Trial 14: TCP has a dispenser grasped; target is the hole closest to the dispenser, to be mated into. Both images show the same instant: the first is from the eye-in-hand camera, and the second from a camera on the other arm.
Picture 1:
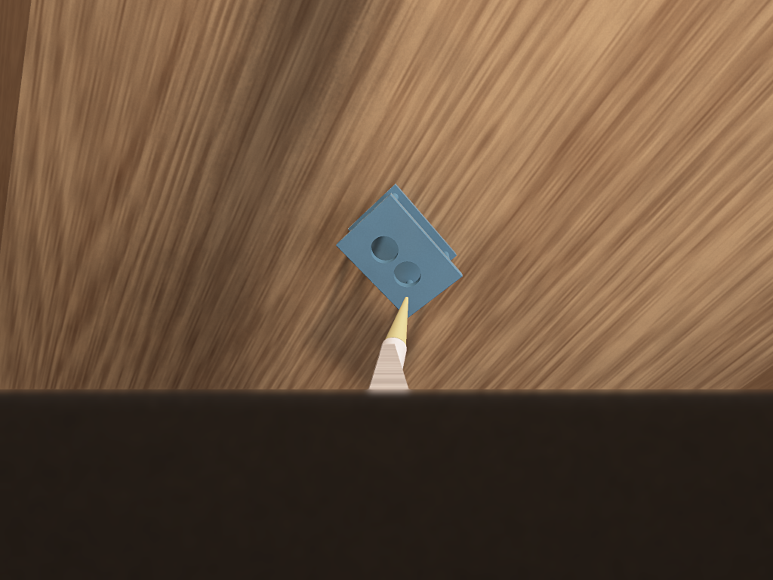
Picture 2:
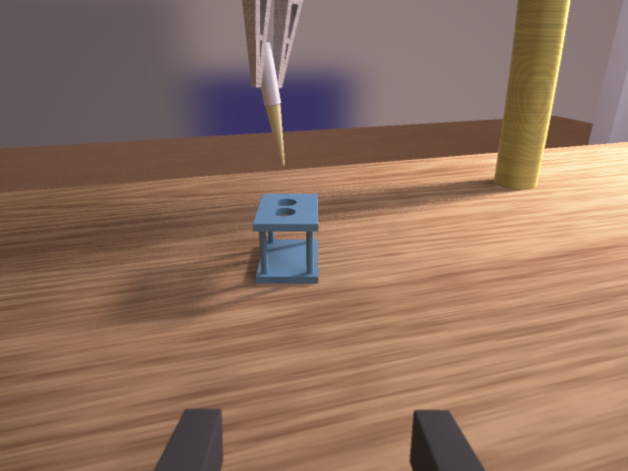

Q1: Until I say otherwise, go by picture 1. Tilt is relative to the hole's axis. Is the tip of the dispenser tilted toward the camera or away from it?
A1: toward
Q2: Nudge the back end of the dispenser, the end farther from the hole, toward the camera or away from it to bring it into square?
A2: Toward the camera
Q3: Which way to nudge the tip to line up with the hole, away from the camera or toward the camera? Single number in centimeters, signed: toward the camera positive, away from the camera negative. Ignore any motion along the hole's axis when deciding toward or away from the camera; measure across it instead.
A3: 0.00
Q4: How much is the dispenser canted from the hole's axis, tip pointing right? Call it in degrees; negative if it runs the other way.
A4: 5
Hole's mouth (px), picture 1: (407, 274)
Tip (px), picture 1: (406, 298)
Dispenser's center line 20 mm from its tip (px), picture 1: (400, 321)
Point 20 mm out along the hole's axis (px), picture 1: (406, 288)
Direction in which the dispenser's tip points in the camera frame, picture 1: [0.17, -0.50, 0.85]
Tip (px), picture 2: (283, 165)
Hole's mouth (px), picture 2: (284, 212)
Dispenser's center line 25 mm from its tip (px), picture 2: (276, 126)
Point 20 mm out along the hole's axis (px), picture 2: (283, 183)
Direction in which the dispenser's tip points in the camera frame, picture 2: [0.14, 0.90, 0.41]
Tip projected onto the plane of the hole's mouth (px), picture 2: (284, 212)
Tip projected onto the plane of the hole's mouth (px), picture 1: (408, 274)
